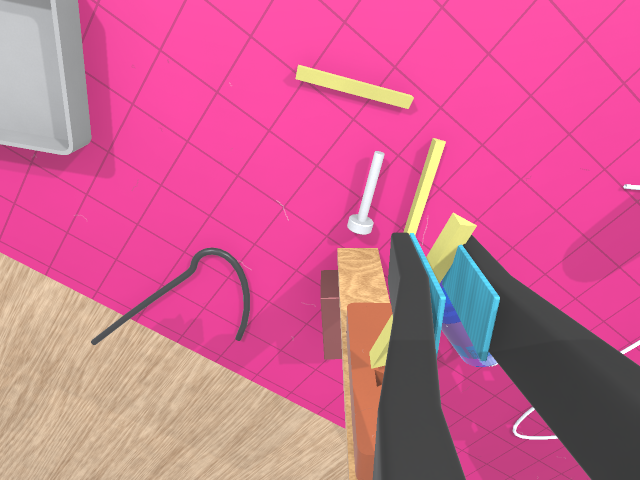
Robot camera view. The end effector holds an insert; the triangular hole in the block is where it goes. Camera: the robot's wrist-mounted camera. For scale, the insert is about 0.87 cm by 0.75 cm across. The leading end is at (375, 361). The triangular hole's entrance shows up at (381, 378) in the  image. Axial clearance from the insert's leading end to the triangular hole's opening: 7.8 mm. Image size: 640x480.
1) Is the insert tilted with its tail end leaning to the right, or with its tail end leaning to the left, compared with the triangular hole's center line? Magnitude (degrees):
right, 20.2°
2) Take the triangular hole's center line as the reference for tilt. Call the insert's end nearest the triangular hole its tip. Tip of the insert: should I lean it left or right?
Right.
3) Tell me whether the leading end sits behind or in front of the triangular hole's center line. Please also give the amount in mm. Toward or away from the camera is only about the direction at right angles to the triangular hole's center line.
behind, 0.9 mm
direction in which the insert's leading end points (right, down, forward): [-0.34, 0.81, 0.49]
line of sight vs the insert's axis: 49.4°
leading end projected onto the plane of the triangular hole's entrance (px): (374, 375)
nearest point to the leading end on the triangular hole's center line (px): (383, 364)
